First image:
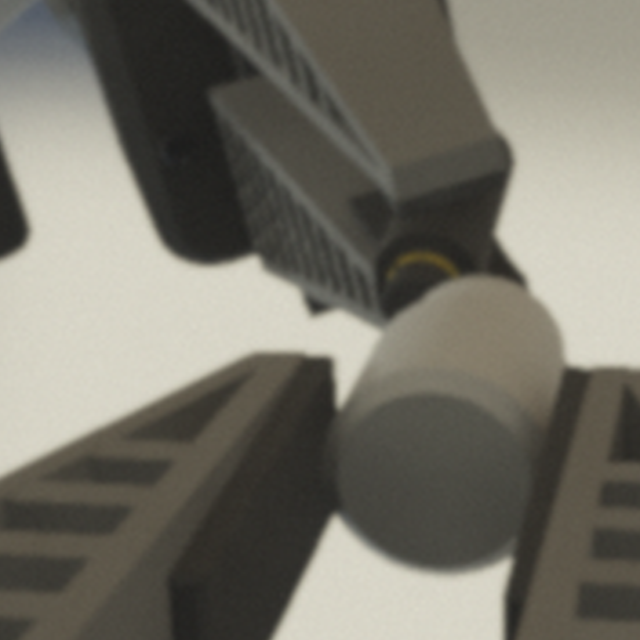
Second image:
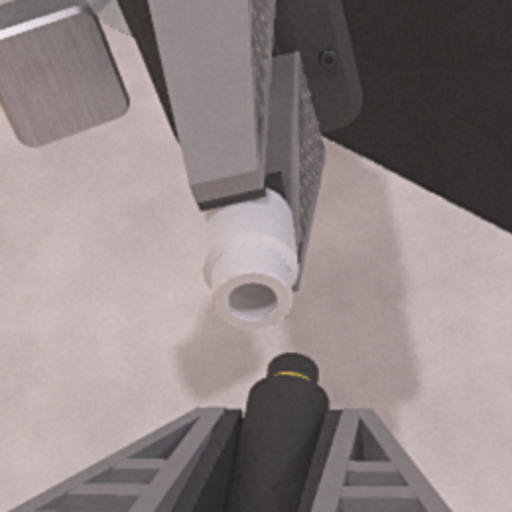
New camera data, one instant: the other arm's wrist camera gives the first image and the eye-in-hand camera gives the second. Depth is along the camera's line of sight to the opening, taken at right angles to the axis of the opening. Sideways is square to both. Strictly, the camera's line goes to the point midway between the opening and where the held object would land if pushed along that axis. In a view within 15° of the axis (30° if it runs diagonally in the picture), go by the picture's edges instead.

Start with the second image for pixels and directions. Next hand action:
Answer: Swing the gripped piece's rear end 10 deg right and 2 deg to the near side, pivoting on its leading end. Move the gripped piece 5.4 mm left and 12.8 mm to the far side. Then guide it straight in.

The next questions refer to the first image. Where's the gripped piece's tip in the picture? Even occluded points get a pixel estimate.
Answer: (416, 309)

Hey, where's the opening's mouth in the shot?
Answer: (485, 351)

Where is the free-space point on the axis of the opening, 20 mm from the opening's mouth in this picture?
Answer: (516, 269)

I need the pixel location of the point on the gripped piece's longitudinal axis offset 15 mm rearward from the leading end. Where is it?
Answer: (441, 236)

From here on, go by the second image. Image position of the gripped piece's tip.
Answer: (293, 369)

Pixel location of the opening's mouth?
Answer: (252, 301)

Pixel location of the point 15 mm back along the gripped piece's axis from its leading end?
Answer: (281, 454)

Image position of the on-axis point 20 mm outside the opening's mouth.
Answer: (257, 386)

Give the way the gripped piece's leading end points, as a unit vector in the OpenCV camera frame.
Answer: [0.01, -0.73, 0.68]

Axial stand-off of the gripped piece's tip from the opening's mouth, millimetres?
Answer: 29.2 mm

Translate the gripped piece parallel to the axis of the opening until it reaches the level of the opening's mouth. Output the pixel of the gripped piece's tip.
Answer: (281, 240)

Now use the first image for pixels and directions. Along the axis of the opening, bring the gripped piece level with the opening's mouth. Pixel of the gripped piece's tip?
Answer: (352, 433)

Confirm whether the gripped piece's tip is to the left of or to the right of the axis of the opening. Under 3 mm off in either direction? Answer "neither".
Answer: left
